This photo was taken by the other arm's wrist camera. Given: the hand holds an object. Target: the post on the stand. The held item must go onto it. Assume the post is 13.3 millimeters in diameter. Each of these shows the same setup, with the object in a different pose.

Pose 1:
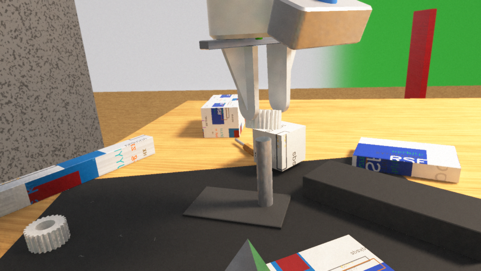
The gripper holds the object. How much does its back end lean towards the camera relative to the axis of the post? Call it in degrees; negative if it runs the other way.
-13.0

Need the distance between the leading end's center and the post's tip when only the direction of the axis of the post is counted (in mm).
9.6 mm

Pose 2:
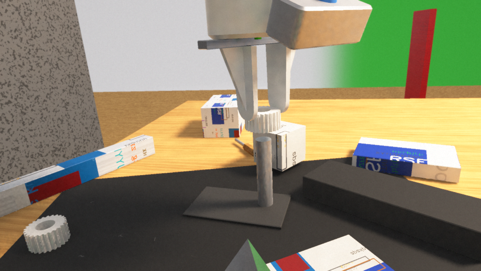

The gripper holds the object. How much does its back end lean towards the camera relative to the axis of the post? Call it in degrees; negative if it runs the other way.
0.0

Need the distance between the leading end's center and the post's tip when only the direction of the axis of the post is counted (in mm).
9.8 mm

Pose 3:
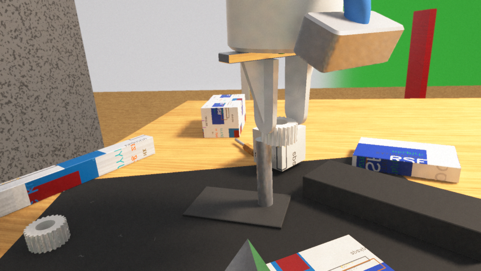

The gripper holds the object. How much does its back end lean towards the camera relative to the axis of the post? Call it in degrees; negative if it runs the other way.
+2.5

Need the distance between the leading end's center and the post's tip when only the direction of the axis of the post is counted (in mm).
1.5 mm

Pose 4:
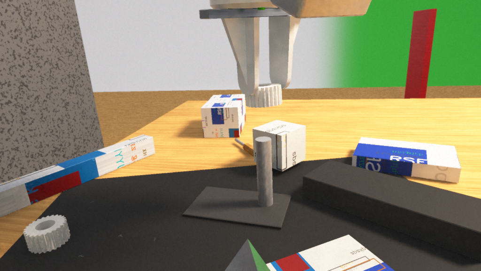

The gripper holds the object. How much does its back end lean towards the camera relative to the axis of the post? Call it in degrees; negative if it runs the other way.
-2.8

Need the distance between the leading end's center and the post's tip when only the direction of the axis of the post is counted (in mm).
29.1 mm

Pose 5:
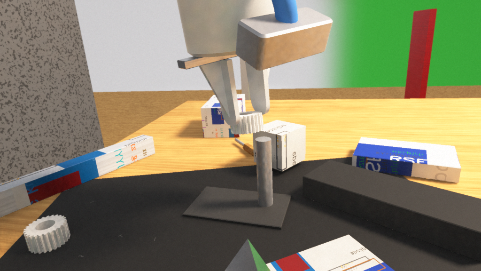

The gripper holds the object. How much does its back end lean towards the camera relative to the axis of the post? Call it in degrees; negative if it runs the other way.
-6.2

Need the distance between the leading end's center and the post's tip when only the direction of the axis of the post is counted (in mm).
2.3 mm

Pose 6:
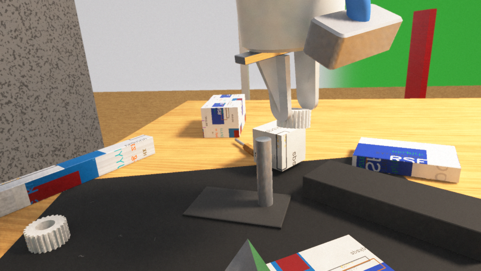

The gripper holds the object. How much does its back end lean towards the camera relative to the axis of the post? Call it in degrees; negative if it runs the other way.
-8.5

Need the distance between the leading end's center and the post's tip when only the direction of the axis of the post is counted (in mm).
4.4 mm

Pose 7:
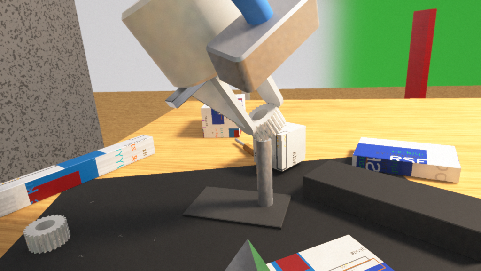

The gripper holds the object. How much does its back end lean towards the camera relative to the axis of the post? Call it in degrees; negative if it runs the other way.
+17.2

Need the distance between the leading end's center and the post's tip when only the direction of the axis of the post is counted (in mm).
10.9 mm

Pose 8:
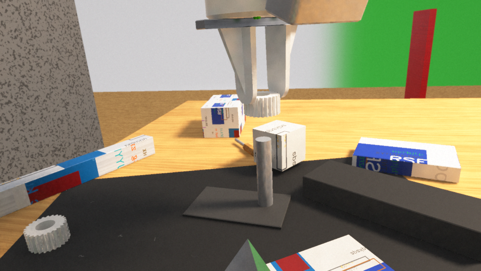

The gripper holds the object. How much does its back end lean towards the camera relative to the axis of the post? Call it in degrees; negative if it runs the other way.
+0.1

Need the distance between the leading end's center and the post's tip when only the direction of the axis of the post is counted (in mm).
22.6 mm
